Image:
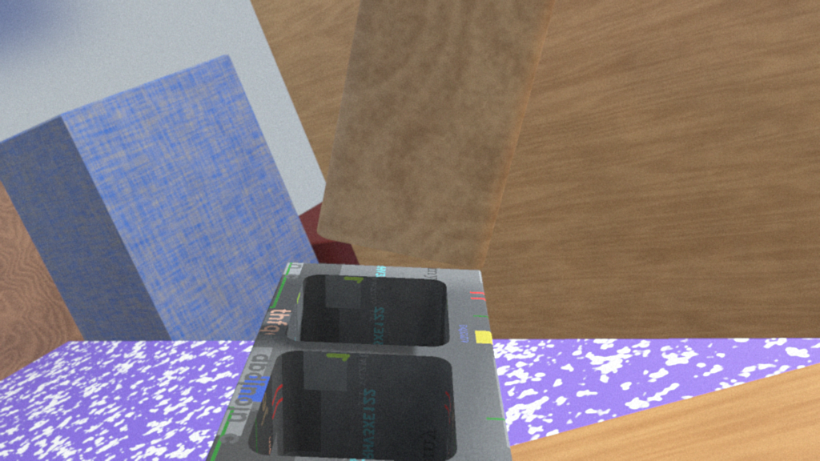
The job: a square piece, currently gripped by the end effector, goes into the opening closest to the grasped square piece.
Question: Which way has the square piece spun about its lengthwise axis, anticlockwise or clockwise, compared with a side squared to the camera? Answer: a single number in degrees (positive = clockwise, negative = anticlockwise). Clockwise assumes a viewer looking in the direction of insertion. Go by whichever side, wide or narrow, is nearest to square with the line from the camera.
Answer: -3.3

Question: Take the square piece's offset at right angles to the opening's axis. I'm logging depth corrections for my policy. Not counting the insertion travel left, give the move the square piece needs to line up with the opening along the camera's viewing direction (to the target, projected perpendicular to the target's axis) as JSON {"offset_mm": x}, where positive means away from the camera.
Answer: {"offset_mm": 3.9}

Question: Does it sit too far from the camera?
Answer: No.

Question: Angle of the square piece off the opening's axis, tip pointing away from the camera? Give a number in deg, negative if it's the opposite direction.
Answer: 0.6

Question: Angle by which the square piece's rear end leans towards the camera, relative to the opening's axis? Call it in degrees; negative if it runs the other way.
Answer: 0.6

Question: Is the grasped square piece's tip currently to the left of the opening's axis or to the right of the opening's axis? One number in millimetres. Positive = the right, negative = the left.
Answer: 4.6

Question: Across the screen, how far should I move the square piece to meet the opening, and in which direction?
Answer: 4.6 mm to the left
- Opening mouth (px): (371, 307)
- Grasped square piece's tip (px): (402, 224)
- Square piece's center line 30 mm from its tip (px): (445, 35)
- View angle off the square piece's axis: 70.0 degrees
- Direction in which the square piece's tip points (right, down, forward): [-0.21, 0.91, 0.35]
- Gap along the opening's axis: 16.6 mm
